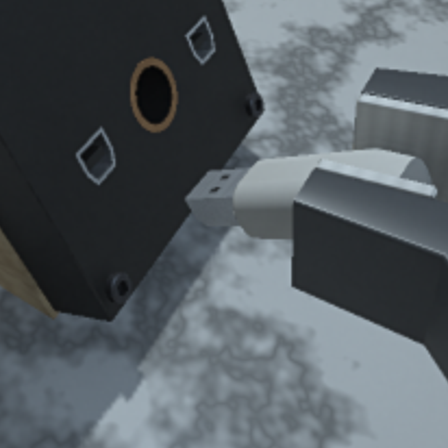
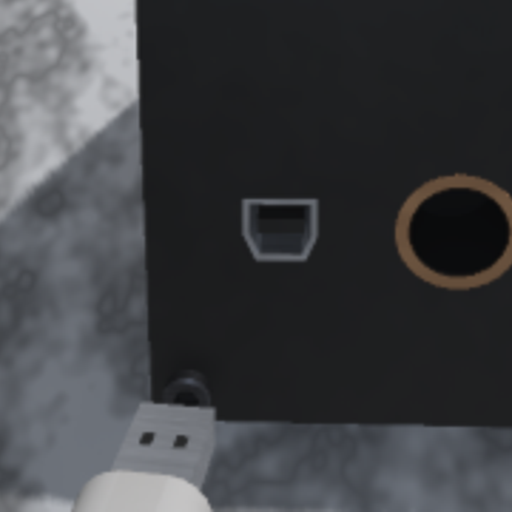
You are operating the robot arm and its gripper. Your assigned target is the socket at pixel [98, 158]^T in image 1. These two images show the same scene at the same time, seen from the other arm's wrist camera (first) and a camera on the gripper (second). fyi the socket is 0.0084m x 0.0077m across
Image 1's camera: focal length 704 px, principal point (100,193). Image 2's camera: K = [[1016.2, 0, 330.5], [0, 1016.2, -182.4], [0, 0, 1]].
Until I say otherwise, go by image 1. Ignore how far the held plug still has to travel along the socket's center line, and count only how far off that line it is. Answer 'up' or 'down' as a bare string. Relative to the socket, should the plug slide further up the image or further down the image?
up

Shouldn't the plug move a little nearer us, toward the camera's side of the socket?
No

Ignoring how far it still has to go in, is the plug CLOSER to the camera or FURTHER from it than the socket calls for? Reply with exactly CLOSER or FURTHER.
CLOSER

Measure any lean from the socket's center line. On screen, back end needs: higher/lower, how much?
Lower, 3.3°

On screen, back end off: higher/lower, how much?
Higher, 3.3°

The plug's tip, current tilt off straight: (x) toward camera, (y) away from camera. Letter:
y

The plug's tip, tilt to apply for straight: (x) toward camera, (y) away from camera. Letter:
x

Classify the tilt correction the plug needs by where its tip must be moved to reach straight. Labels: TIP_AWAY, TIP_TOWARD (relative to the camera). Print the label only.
TIP_TOWARD
